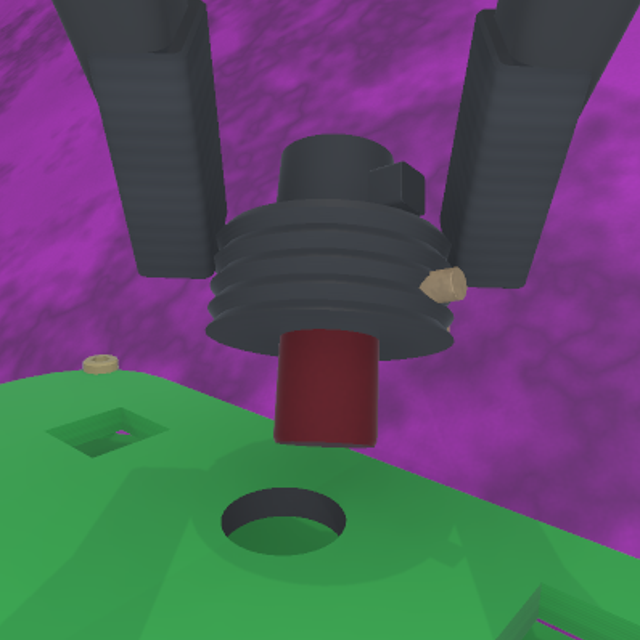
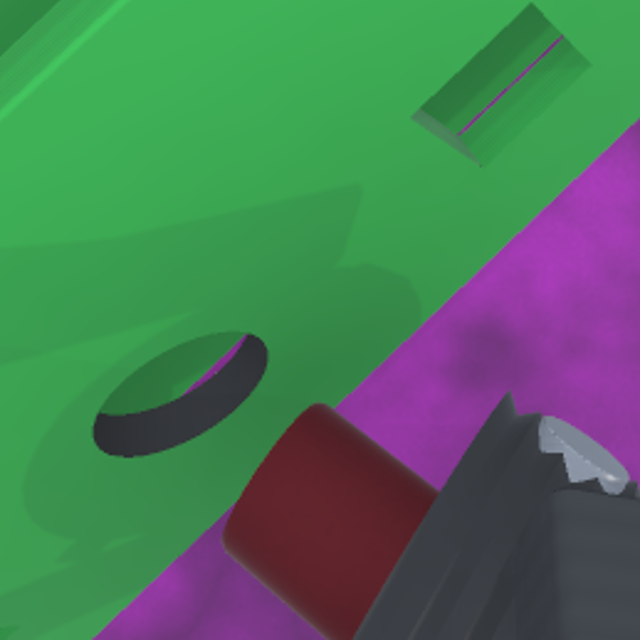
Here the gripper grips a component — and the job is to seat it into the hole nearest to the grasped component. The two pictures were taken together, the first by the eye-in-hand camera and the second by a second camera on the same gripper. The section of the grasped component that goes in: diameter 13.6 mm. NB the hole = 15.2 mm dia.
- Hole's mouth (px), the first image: (284, 518)
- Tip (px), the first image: (325, 444)
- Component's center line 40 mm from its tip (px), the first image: (337, 166)
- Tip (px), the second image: (273, 471)
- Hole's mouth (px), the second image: (184, 395)
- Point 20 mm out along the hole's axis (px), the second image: (276, 631)
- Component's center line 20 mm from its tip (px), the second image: (464, 627)
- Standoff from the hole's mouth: 6.8 mm
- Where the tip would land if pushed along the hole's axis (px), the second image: (244, 404)
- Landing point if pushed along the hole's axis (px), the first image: (323, 493)
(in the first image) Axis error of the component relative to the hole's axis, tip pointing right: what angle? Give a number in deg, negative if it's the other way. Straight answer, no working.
-1.5
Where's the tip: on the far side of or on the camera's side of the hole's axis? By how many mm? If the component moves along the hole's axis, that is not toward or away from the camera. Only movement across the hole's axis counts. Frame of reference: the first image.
Far side, 6.2 mm
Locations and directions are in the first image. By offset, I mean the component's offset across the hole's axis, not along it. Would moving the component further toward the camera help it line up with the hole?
Yes
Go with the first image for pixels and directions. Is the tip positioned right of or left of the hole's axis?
Right
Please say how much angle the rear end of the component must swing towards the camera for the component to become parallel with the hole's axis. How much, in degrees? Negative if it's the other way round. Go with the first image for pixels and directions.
27.8
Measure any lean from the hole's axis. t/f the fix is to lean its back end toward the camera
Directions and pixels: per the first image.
true
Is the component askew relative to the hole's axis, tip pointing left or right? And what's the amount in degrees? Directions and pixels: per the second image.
Left, 25.5 degrees
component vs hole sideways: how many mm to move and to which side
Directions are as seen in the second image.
4.2 mm, left
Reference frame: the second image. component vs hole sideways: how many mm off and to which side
4.2 mm, right
